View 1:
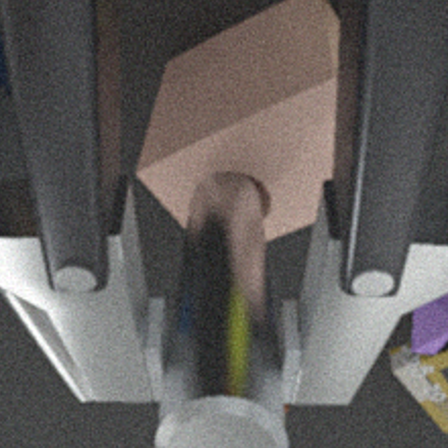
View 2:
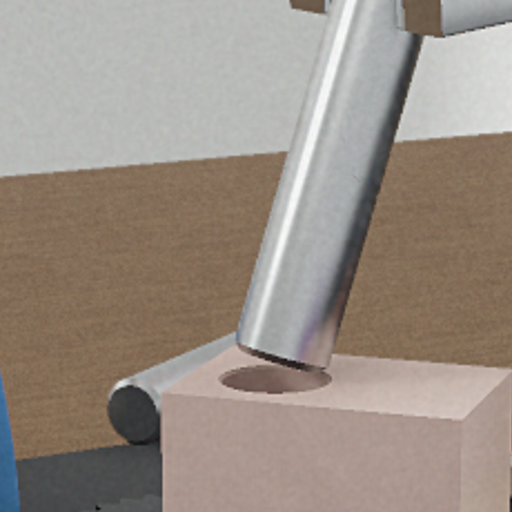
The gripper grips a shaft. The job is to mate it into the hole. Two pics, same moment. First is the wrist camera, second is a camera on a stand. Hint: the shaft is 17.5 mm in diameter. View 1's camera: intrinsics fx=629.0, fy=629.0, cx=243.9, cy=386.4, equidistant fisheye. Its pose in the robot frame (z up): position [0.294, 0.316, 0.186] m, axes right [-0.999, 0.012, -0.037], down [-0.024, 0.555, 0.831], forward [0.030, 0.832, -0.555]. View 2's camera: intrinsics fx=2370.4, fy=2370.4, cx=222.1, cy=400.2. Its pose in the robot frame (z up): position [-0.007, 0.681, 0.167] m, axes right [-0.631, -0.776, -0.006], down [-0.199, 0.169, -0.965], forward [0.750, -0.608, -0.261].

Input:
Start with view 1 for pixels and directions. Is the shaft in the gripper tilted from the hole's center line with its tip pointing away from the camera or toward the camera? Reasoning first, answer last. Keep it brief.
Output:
Tip at (225, 202)
50 mm back along its center line: (223, 303)
If it were straight, that would be at (211, 366)
The difference has a component of 52.3 px toward the camera
At about 3.29 px/mm, that's 52.3 / 3.29 = 15.9 mm
Its rear end leans asin(15.9 / 50) = 19° that way, so its tip points away from the camera
Final answer: away
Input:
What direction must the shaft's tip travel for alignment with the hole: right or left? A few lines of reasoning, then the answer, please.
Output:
Tip at (225, 202), hole at (233, 203)
Gap along the axis ≈ 2.5 mm
Pushed straight in, it lands at (226, 196)
Its miss has a component of 8.1 px left
Scale that way ≈ 3.97 px/mm
Offset = 8.1 / 3.97 = 2.0 mm
Final answer: right
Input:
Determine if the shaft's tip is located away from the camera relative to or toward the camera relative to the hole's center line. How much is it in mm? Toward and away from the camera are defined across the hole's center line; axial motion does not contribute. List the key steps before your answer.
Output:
View 1: tip at (225, 202), hole at (233, 203)
View 2: tip at (279, 361), hole at (275, 378)
Let g be the gap along the axis, d the offset away from view 1's camera, and s the offset to the right in view 1
s ≈ -2.0 mm
In view 1 it looks -0.2 mm out along the axis: 0.64 g + 0.77 d + 0.01 s = -0.2
In view 2 it looks 3.1 mm out along the axis: 0.97 g - 0.14 d - 0.21 s = 3.1
Solving: g = 2.4 mm, d = -2.3 mm
Final answer: toward, 2.3 mm
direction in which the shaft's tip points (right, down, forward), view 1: [-0.02, -0.61, 0.79]
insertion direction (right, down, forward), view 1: [0.04, -0.83, 0.55]
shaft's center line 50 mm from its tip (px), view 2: (357, 88)
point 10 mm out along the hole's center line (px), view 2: (275, 323)
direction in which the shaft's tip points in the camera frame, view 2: [-0.27, 0.96, 0.10]
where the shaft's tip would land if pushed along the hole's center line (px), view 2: (279, 374)
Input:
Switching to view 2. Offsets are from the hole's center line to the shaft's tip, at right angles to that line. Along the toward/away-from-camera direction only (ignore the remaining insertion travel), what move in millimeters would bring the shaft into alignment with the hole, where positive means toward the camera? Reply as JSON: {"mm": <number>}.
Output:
{"mm": 3.0}
